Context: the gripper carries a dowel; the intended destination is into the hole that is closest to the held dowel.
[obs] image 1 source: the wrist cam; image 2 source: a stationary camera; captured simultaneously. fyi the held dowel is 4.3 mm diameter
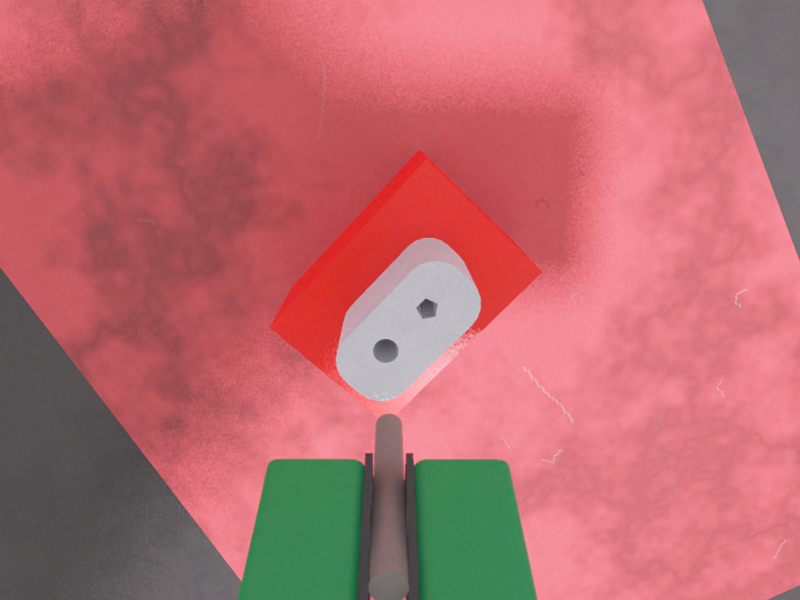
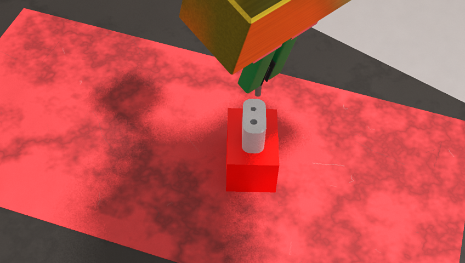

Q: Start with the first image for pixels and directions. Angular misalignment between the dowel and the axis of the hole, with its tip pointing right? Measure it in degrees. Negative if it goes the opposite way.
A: 0.0

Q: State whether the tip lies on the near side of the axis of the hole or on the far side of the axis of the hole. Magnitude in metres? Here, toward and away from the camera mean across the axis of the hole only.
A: far side, 0.0010 m

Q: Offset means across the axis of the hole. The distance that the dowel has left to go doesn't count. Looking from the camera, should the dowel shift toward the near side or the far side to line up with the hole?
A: Near side

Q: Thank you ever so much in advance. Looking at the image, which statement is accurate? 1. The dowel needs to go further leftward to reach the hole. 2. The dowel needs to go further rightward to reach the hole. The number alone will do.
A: 1
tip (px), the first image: (388, 425)
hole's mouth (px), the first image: (385, 351)
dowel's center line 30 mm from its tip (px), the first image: (388, 550)
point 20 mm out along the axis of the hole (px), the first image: (385, 393)
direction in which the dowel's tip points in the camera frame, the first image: [-0.03, -0.29, 0.96]
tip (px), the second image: (257, 94)
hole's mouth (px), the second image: (253, 121)
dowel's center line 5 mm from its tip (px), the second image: (258, 89)
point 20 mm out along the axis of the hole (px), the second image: (255, 103)
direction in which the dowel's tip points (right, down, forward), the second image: [-0.03, 0.63, 0.78]
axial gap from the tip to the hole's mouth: 0.0298 m
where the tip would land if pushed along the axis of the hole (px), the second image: (255, 122)
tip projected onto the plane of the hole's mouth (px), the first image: (389, 355)

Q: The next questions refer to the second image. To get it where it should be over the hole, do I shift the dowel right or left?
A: left
